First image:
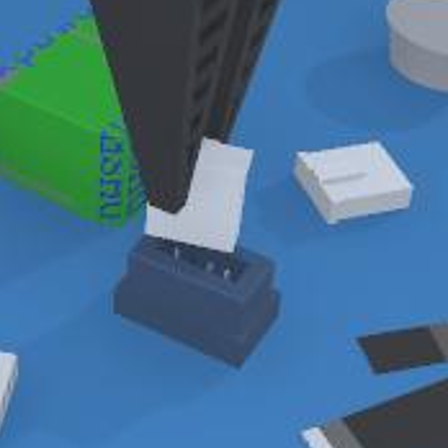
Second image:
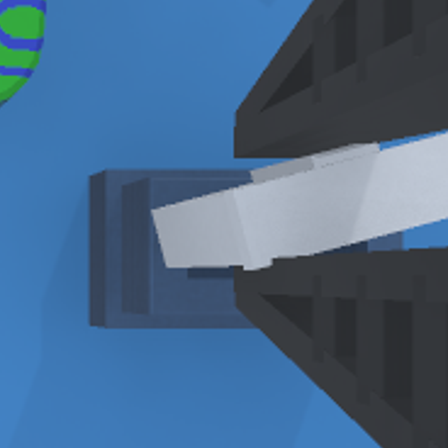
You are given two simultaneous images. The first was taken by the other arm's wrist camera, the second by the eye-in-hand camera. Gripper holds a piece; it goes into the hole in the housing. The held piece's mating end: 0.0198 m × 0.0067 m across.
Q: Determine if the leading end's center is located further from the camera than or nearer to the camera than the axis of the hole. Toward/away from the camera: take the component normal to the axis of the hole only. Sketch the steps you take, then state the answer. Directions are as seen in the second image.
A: The second image: leading end at [243, 216], hole at [277, 246]
The first image: leading end at [192, 234], hole at [202, 255]
Let g be the gap along the axis, d the offset away from the second image's camera, and s the offset downward in the second image
s ≈ -3.8 mm
In the second image it looks -3.2 mm out along the axis: 0.42 g + 0.91 d + 0.03 s = -3.2
In the first image it looks 4.4 mm out along the axis: 0.74 g - 0.21 d - 0.64 s = 4.4
Solving: g = 1.5 mm, d = -4.1 mm
Final answer: Nearer

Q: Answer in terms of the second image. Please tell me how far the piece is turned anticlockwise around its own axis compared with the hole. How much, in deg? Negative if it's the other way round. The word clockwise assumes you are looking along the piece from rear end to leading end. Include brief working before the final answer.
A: Across its leading end, its midline runs from [235, 187] to [251, 245]
Matched to the hole, that would run from [243, 186] to [243, 246]
So it's rolled about 15° anticlockwise
Final answer: 15

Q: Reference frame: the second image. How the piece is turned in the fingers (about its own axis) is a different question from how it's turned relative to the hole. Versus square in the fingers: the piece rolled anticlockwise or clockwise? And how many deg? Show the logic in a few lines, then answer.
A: Across its leading end, its midline runs from [235, 187] to [251, 245]
Square in the fingers, that would run from [243, 186] to [243, 246]
So it's rolled about 15° anticlockwise
Final answer: 15° anticlockwise

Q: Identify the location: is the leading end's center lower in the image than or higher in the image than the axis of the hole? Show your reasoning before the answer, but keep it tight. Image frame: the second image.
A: Leading end at [243, 216], hole at [277, 246]
Gap along the axis ≈ 1.5 mm
Pushed straight in, it lands at [237, 217]
Its miss has a component of 33.0 px toward the top of the picture
Scale that way ≈ 8.79 px/mm
Offset = 33.0 / 8.79 = 3.8 mm
Final answer: Higher

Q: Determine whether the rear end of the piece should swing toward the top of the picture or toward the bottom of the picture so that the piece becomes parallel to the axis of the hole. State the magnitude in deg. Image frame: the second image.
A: 0°

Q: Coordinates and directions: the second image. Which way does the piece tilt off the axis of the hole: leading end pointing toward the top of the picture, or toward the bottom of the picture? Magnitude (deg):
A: 0°
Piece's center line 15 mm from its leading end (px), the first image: [197, 182]
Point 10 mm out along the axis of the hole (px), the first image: [206, 221]
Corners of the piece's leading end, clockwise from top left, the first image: [153, 216], [238, 234], [232, 253], [145, 234]
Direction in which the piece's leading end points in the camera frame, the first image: [-0.03, 0.61, 0.79]
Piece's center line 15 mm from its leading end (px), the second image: [309, 206]
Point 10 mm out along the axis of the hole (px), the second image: [322, 242]
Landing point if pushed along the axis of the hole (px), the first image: [191, 239]
